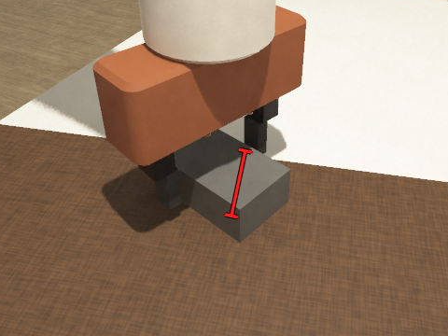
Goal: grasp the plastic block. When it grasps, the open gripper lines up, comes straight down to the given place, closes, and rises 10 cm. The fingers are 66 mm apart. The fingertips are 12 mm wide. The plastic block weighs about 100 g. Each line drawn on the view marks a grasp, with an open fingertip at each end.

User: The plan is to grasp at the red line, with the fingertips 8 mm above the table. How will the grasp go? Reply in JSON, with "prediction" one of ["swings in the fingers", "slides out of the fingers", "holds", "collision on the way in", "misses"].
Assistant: {"prediction": "collision on the way in"}
